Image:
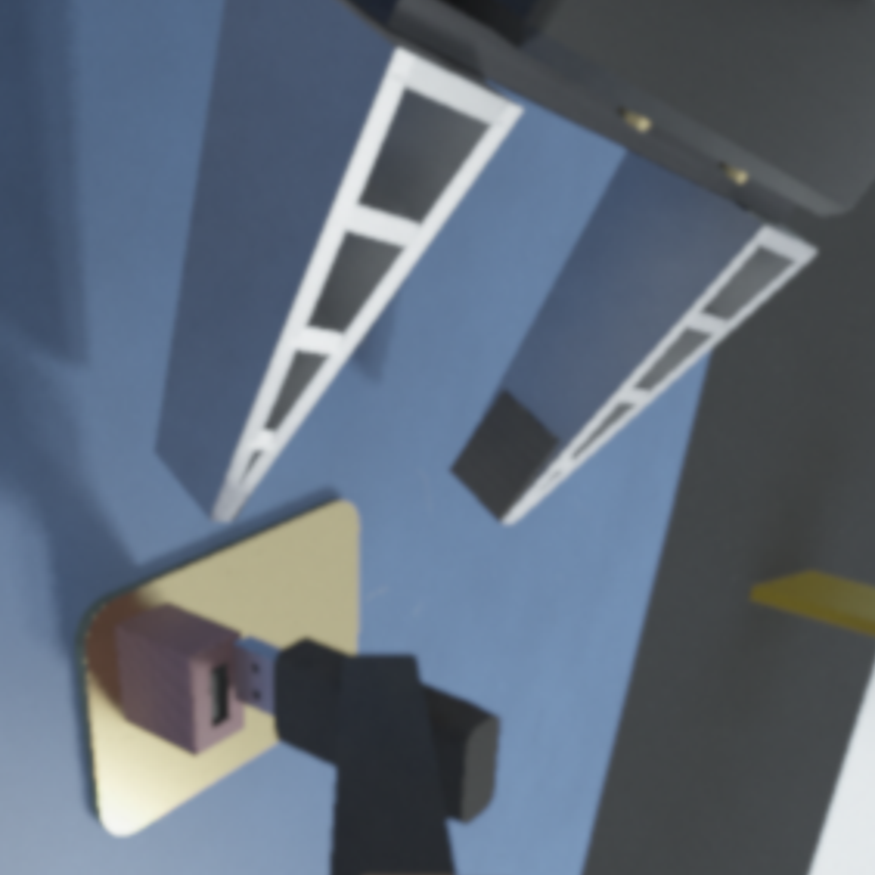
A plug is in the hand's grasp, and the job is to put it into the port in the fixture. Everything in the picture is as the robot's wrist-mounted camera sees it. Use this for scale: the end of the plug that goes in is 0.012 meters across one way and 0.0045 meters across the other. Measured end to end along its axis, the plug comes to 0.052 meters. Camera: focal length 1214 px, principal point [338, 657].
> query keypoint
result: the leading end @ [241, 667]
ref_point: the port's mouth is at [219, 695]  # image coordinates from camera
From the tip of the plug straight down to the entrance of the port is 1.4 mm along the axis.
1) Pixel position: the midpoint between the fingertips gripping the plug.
[377, 712]
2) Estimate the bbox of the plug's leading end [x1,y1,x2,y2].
[231, 633, 251, 700]
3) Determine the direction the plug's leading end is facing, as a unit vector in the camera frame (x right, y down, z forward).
[-0.77, -0.31, 0.56]
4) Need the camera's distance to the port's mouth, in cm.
22.1 cm
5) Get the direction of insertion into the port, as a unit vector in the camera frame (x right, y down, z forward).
[-0.77, -0.31, 0.56]
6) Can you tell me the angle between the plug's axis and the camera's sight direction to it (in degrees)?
52.1°
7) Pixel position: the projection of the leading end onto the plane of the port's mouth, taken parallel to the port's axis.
[236, 664]
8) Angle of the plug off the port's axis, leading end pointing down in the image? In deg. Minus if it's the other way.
0.0
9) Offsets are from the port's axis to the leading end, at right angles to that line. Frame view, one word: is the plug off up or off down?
up
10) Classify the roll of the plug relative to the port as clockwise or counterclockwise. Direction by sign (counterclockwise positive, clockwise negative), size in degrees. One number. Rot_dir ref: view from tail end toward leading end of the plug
-0.4
